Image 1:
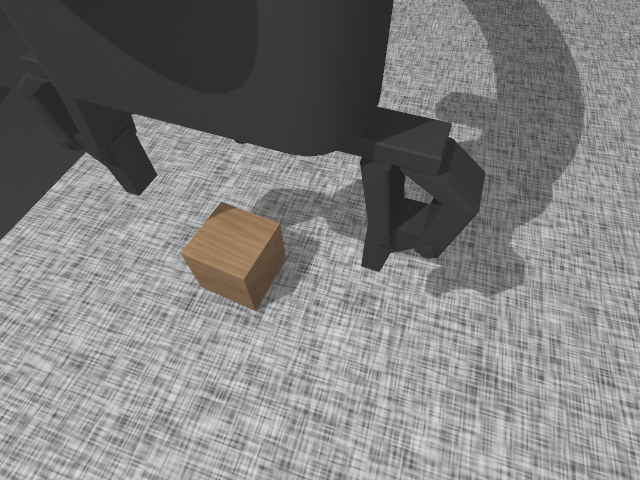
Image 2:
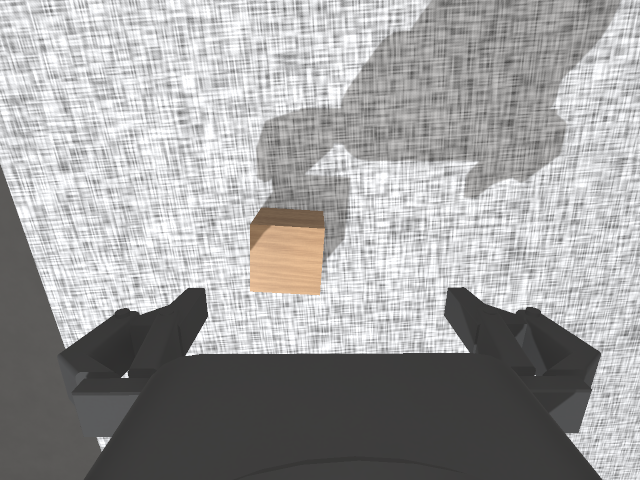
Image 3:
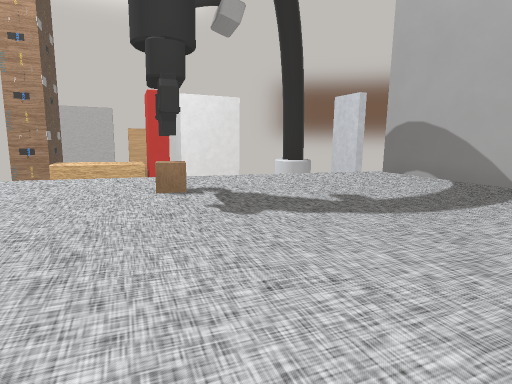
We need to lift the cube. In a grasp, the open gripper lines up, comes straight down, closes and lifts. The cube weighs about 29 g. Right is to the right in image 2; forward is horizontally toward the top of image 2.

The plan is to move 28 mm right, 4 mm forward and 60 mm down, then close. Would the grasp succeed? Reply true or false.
false

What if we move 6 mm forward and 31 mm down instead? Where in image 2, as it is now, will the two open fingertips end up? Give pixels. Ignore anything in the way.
(224, 262) and (425, 261)

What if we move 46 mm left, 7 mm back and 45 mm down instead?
(148, 274) and (332, 273)

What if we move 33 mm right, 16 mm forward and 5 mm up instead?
(284, 271) and (539, 270)
